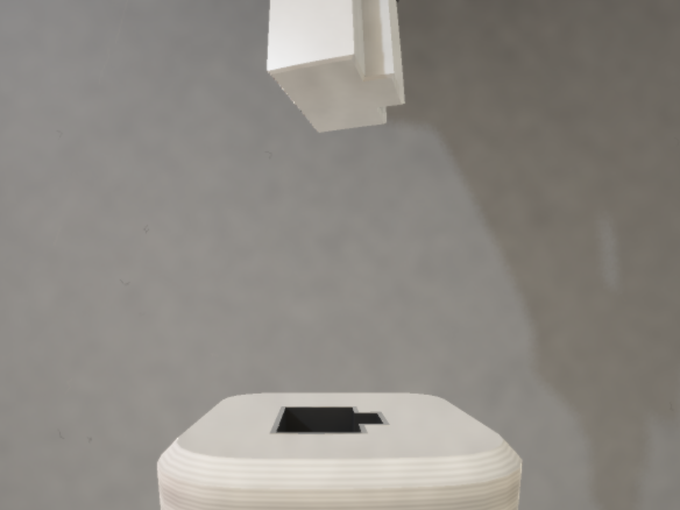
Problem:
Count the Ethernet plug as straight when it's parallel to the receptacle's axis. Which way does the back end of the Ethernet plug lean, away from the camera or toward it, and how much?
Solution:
Away from the camera, 4 degrees.

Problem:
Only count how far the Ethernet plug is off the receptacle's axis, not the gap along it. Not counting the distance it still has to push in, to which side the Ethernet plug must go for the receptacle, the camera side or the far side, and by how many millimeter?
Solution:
To the far side, 6.8 mm.

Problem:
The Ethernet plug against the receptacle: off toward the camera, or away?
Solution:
toward the camera

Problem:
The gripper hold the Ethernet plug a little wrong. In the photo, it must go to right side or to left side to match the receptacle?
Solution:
Left side
